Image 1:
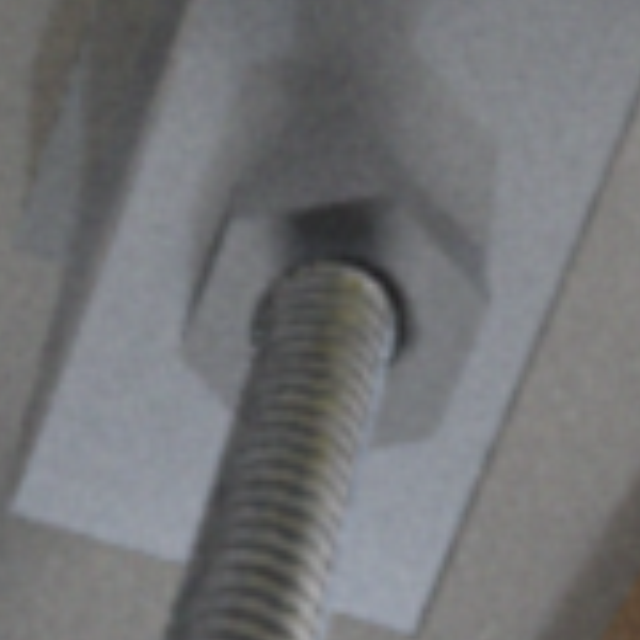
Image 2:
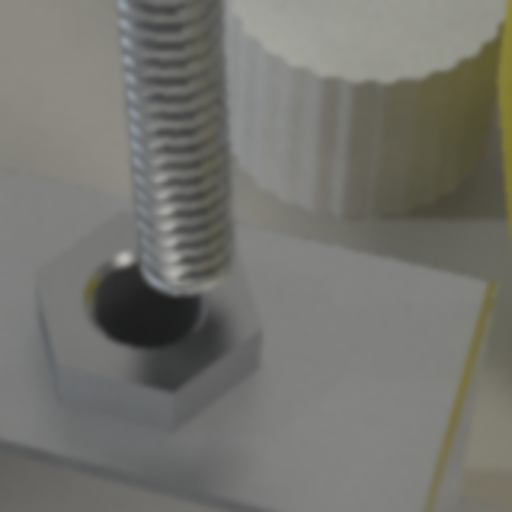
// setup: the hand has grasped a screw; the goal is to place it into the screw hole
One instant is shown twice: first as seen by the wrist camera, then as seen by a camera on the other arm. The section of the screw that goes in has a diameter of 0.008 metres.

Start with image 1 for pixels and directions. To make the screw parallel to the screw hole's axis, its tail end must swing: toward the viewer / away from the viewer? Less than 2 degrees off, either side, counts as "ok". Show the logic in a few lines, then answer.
If it were straight, the screw would be seen about 30° from end-on
It's seen about 34° from end-on
Its tail end leans 34 - 30 = 4° away from the viewer, so its leading end points toward the viewer
Answer: Toward
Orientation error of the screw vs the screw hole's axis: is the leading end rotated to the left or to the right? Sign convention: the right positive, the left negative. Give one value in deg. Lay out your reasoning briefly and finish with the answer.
Leading end at (332, 317)
20 mm back along its center line: (272, 533)
If it were straight, that would be at (319, 517)
The difference has a component of 45.9 px to the left
At about 18.84 px/mm, that's 45.9 / 18.84 = 2.4 mm
Its tail end leans asin(2.4 / 20) = 7° that way, so its leading end points to the right
Answer: +7
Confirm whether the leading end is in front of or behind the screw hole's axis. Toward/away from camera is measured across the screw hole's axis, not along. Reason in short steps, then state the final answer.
Image 1: leading end at (332, 317), screw hole at (334, 330)
Image 2: leading end at (188, 264), screw hole at (146, 299)
Let g be the gap along the axis, d the offset away from image 1's camera, and s the offset to the right in image 1
s ≈ -0.2 mm
In image 1 it looks -0.7 mm out along the axis: 0.51 g + 0.86 d = -0.7
In image 2 it looks 2.8 mm out along the axis: 0.62 g + 0.02 d - 0.78 s = 2.8
Solving: g = 4.4 mm, d = -3.4 mm
Answer: In front
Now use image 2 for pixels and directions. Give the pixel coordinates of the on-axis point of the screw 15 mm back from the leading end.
(178, 123)
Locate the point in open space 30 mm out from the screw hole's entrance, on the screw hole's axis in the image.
(143, 41)
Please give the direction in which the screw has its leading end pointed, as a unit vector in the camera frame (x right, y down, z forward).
[0.11, 0.72, 0.69]
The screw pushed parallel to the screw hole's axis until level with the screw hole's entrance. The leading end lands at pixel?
(187, 297)
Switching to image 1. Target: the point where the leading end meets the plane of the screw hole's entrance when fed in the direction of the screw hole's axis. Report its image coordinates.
(334, 281)
